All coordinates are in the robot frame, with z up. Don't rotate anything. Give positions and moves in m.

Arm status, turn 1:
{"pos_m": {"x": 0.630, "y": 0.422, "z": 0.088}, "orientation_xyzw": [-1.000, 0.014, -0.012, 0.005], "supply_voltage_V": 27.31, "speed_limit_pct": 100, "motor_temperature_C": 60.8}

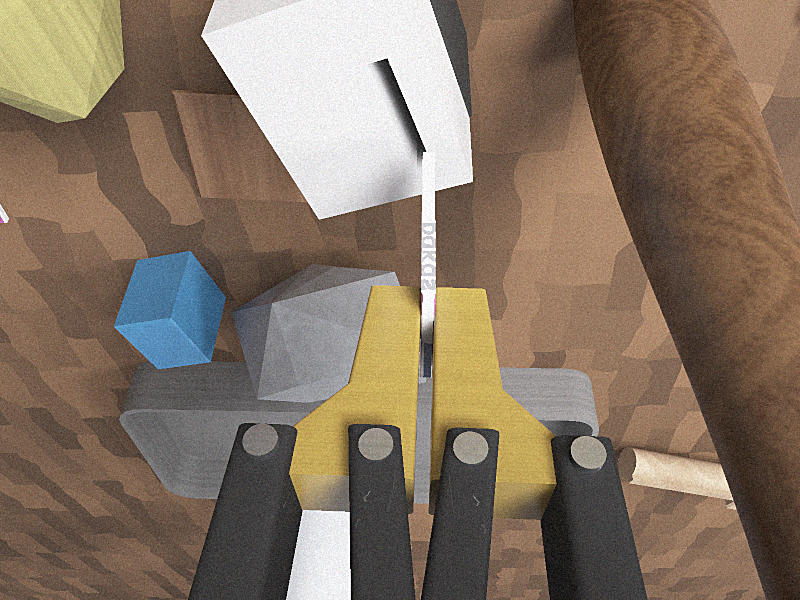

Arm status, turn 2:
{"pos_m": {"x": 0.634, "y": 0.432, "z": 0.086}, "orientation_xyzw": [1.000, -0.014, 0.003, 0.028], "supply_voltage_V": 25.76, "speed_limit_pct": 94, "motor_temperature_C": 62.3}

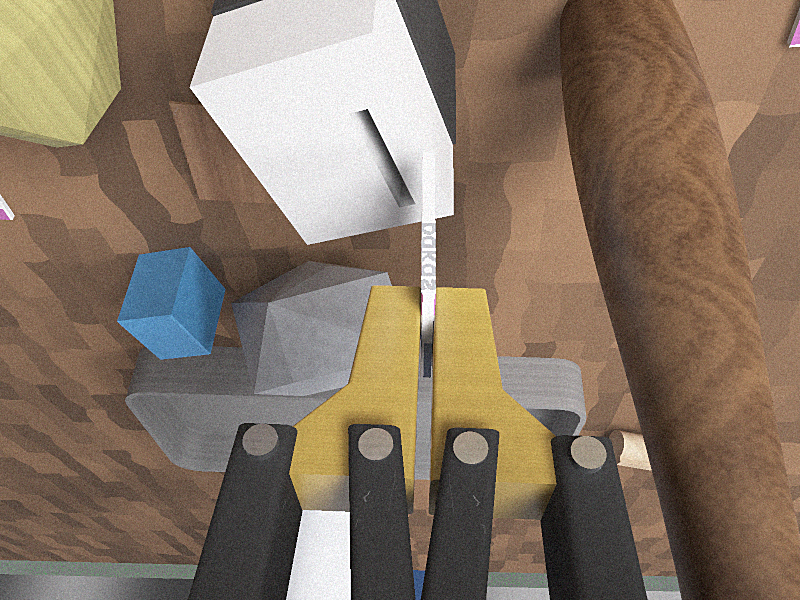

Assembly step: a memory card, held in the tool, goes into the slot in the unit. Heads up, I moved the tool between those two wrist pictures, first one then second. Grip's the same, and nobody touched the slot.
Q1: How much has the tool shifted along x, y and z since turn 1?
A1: {"x": 0.004, "y": 0.010, "z": -0.002}
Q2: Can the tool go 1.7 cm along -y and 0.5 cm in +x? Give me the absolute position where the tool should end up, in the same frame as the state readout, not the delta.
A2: {"x": 0.639, "y": 0.415, "z": 0.086}
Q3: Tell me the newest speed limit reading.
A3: 94%
